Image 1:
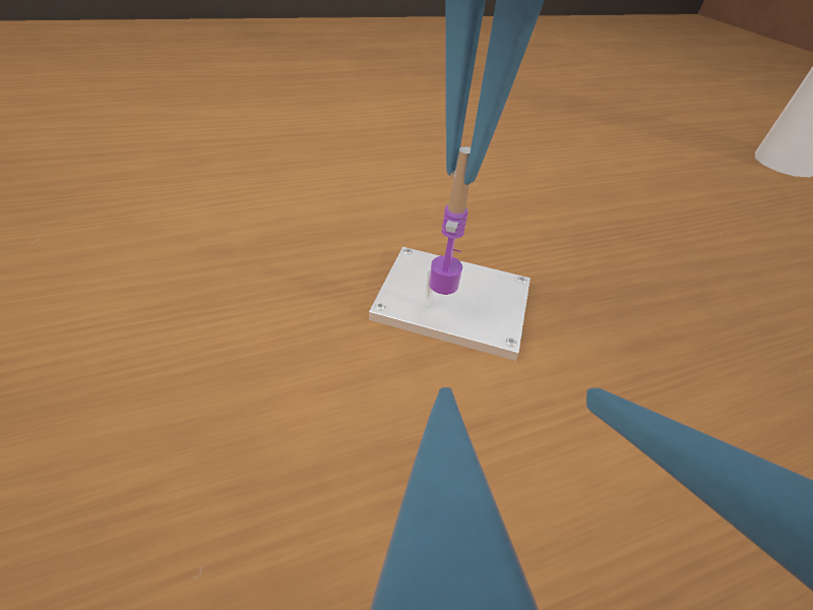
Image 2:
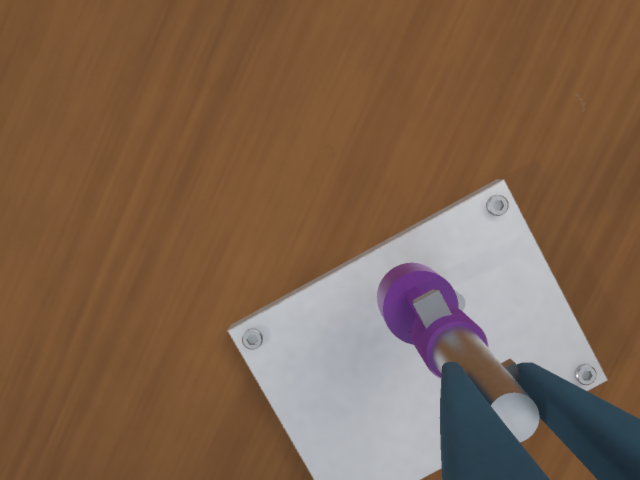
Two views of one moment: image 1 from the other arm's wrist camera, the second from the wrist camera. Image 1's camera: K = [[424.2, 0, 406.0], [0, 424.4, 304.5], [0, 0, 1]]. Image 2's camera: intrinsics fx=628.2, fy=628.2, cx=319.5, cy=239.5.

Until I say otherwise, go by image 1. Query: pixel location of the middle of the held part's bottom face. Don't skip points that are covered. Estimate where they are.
(443, 284)
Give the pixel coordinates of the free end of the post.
(431, 273)
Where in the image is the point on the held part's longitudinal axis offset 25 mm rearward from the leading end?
(449, 249)
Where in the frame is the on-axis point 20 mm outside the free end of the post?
(435, 245)
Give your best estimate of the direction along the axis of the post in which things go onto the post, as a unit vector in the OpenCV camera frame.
[-0.06, 0.69, 0.72]
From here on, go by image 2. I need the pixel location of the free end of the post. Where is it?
(454, 303)
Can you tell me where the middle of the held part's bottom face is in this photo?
(411, 296)
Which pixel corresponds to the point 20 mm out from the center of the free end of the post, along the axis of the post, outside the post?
(475, 321)
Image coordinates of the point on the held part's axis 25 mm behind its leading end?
(430, 319)
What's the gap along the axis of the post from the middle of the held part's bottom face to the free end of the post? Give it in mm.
0.2 mm
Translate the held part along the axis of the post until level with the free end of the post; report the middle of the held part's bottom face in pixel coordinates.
(410, 296)
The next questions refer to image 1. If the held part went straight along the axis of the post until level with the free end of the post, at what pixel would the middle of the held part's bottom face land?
(443, 284)
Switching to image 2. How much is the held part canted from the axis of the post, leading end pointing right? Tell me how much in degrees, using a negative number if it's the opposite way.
-0.1
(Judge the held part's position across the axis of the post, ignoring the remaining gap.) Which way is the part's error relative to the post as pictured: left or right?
Left
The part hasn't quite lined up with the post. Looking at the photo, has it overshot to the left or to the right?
It has overshot to the left.
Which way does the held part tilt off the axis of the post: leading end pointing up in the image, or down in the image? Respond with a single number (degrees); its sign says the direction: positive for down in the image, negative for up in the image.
0.0
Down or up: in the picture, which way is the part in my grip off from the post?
up
